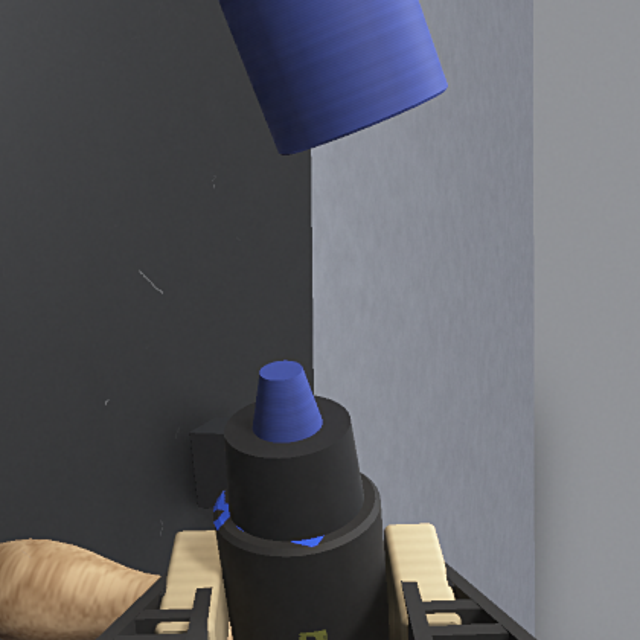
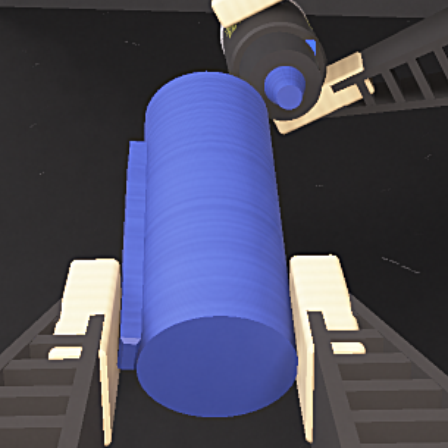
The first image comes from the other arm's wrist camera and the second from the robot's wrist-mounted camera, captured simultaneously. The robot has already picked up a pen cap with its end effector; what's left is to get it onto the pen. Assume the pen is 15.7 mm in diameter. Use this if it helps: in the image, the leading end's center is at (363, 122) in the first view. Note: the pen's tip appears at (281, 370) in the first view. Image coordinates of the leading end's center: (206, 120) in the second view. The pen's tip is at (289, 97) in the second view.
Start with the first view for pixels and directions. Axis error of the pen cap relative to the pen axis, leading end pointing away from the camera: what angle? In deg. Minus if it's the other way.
-10

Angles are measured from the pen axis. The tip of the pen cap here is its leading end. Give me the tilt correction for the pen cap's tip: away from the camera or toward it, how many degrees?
Away from the camera, 10°
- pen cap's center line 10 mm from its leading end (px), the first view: (329, 32)
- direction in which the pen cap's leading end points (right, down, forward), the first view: [0.37, 0.89, 0.26]

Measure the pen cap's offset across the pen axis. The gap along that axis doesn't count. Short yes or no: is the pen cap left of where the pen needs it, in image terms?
No

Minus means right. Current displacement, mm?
-11 mm
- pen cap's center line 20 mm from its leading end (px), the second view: (210, 208)
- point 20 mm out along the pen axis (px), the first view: (260, 190)
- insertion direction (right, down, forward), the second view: [-0.03, -0.32, 0.95]
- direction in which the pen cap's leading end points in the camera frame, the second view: [-0.01, -0.61, 0.79]
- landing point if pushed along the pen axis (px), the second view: (200, 76)
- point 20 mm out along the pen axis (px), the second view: (304, 136)

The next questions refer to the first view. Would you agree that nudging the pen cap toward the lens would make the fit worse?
No

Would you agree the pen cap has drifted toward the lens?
No
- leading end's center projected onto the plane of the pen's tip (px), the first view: (376, 315)

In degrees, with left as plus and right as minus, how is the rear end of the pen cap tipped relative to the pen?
+16°

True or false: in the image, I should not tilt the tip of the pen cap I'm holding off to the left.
False

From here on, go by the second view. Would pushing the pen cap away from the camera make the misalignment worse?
No

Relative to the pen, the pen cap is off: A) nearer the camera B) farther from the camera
A
